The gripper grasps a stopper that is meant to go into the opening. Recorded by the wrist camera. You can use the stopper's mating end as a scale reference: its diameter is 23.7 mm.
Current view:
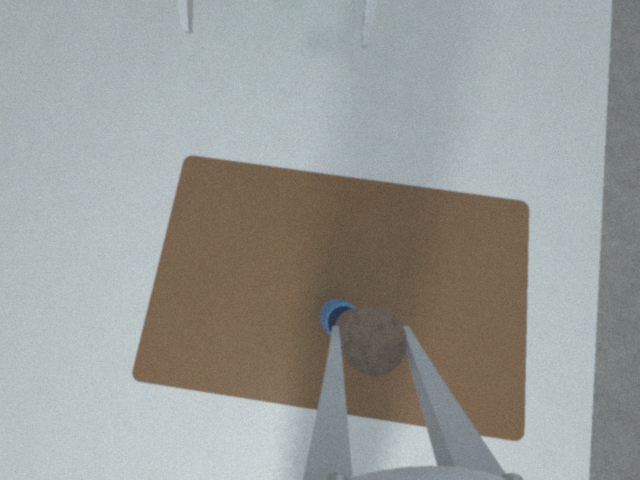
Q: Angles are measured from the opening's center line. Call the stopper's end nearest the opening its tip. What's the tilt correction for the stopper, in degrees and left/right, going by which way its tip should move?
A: 3° right
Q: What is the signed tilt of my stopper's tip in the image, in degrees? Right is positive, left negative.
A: -3°
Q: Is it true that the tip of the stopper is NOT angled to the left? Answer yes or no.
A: no
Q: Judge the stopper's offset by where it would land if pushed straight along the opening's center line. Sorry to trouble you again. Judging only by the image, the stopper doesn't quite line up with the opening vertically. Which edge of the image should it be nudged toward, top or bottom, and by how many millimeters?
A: Bottom, 1 mm
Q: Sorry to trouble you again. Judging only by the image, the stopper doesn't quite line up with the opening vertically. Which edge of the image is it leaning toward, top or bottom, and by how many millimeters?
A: Top, 1 mm
